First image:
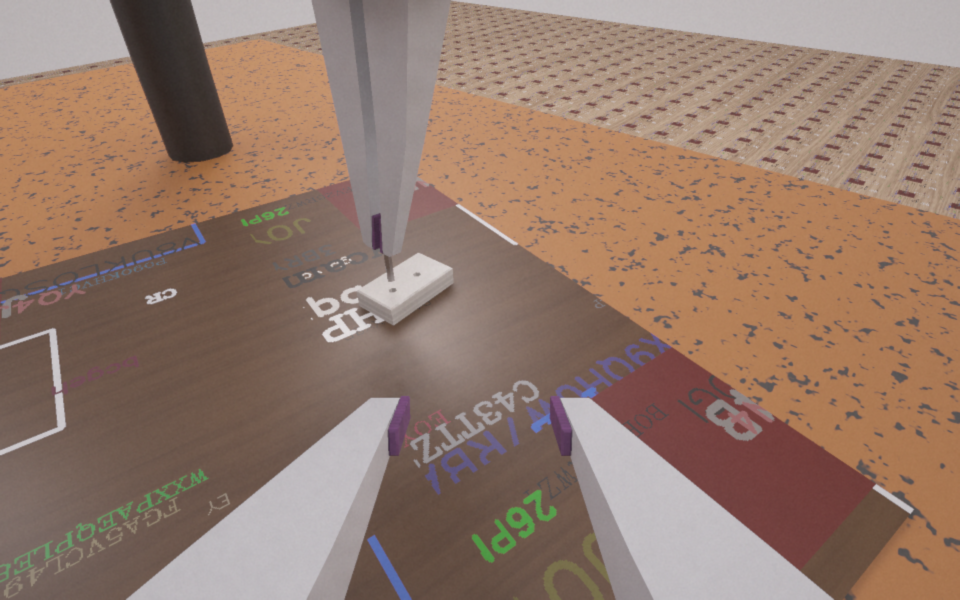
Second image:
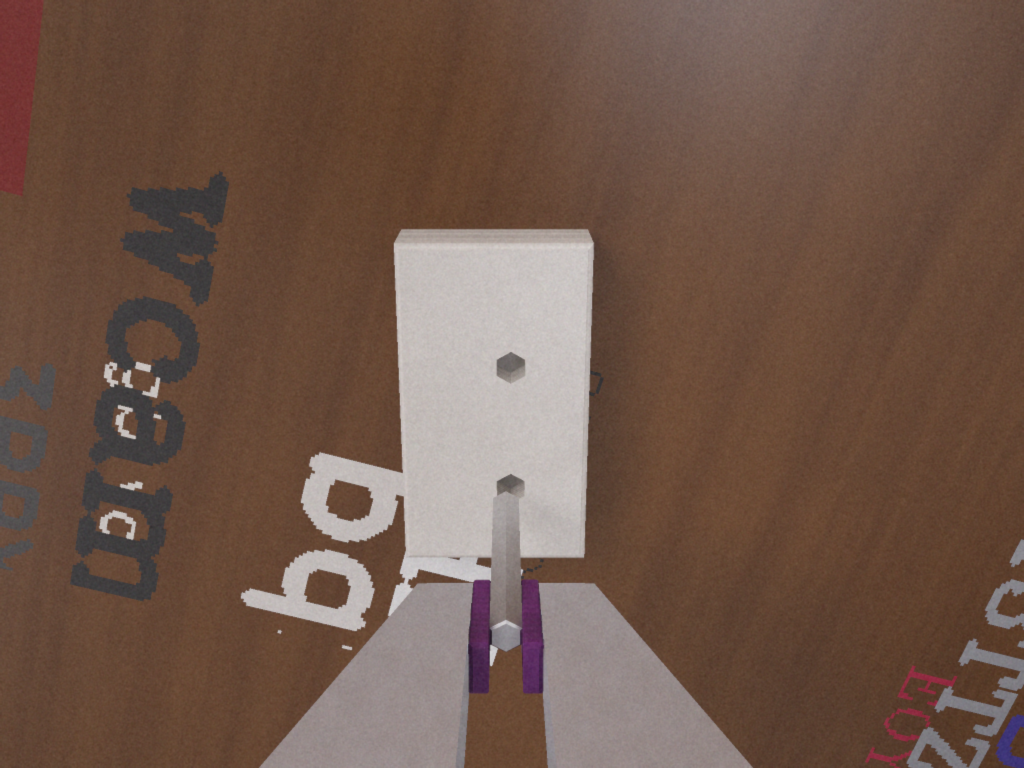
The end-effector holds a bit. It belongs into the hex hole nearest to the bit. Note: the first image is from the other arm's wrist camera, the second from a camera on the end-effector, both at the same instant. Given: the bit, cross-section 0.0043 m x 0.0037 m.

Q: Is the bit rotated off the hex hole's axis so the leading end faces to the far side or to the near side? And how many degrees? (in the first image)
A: 0°
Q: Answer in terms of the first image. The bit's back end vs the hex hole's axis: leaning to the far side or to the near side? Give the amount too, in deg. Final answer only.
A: 0°
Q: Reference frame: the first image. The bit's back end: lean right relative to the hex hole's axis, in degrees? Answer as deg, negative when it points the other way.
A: 0
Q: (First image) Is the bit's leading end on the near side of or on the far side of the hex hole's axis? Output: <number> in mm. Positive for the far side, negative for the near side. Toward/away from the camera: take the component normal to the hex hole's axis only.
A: 0.8
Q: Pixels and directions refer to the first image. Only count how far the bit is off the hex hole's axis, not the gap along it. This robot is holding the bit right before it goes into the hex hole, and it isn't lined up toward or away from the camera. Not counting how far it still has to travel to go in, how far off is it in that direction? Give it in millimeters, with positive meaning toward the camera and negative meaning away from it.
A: -0.8 mm
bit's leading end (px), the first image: [391, 280]
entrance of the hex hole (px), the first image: [392, 290]
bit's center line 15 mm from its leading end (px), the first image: [387, 257]
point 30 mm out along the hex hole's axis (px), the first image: [386, 243]
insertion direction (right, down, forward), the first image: [0.01, 0.79, 0.61]
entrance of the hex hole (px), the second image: [510, 488]
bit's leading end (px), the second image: [505, 503]
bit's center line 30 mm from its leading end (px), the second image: [505, 617]
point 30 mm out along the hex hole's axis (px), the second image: [511, 593]
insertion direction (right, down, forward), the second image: [0.00, -0.34, 0.94]
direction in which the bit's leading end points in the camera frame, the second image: [0.00, -0.34, 0.94]
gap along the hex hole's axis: 6.2 mm
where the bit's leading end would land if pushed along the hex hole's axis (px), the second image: [505, 485]
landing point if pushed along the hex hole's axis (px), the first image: [392, 289]
